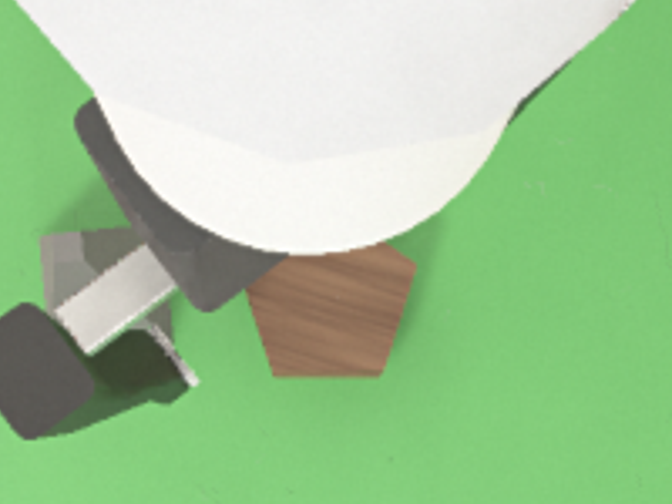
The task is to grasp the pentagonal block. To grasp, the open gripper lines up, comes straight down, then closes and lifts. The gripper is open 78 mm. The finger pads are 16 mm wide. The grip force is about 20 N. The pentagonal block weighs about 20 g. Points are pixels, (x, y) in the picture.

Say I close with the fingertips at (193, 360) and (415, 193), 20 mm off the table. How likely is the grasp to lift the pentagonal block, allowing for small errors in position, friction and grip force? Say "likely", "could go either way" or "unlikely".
could go either way
